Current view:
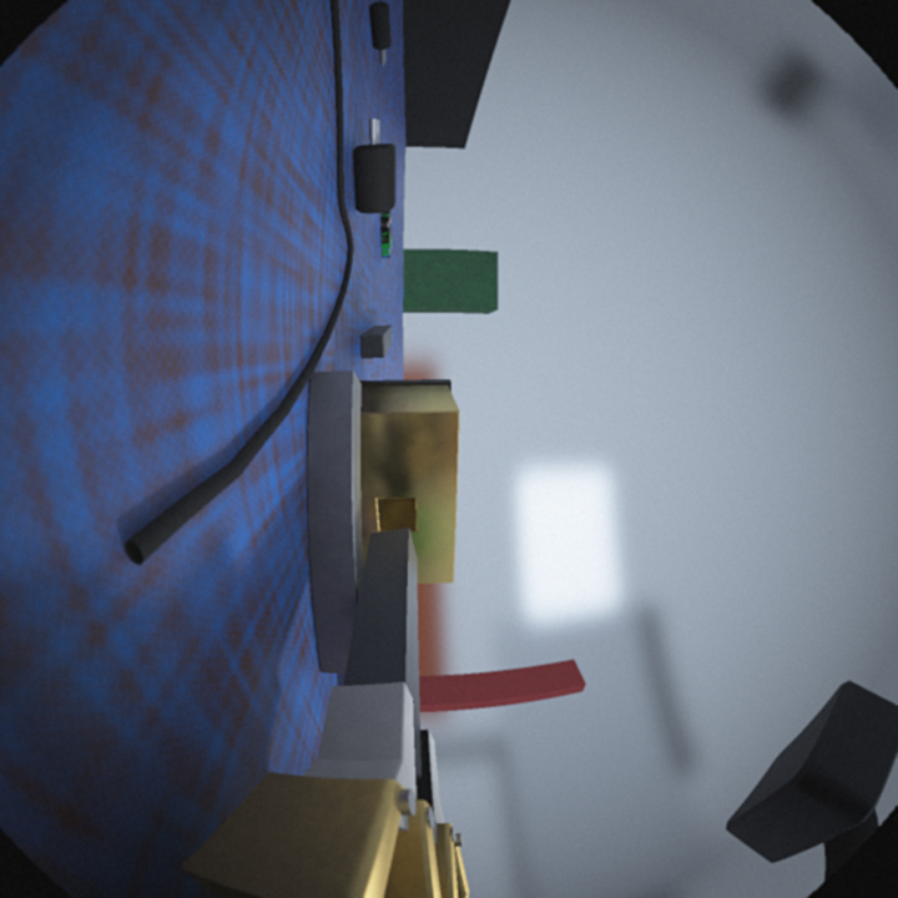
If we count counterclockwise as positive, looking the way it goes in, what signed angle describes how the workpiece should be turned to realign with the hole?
-10°
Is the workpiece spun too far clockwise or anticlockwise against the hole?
anticlockwise
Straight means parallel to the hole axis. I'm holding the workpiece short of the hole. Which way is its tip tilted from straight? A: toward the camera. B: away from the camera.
B
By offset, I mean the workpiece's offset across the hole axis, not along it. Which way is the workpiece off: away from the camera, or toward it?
toward
